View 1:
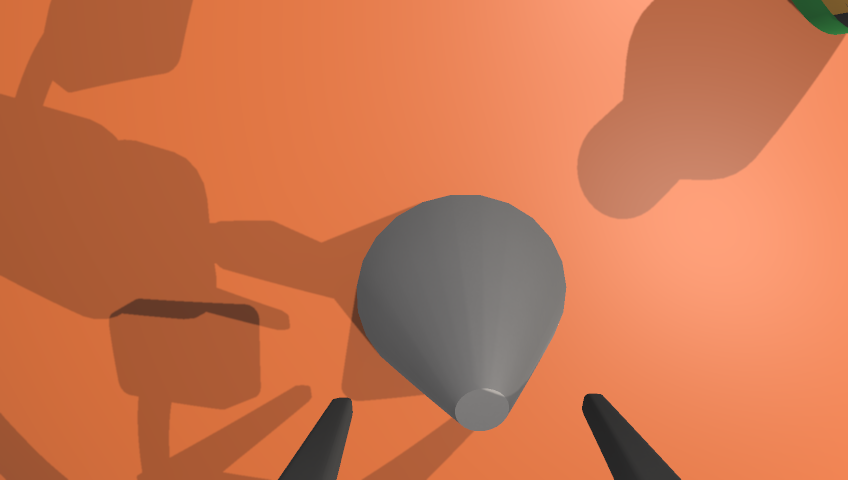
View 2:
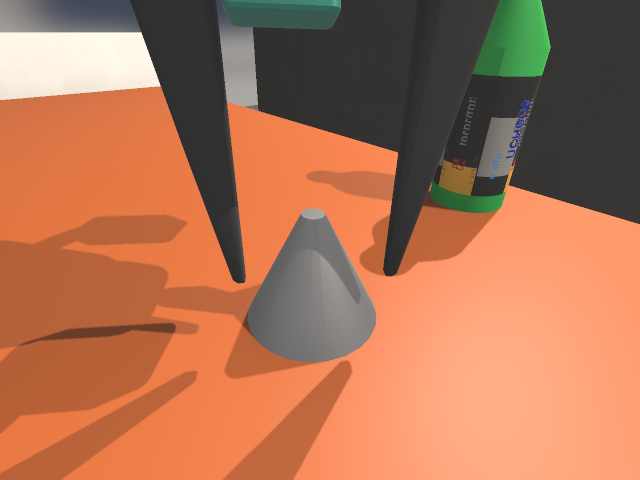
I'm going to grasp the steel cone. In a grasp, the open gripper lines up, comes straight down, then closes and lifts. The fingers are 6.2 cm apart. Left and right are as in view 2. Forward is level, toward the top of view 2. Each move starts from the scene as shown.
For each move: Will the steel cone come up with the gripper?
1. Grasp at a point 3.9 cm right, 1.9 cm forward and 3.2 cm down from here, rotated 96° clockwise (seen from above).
No.
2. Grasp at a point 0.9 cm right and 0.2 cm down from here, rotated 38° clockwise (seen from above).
No.
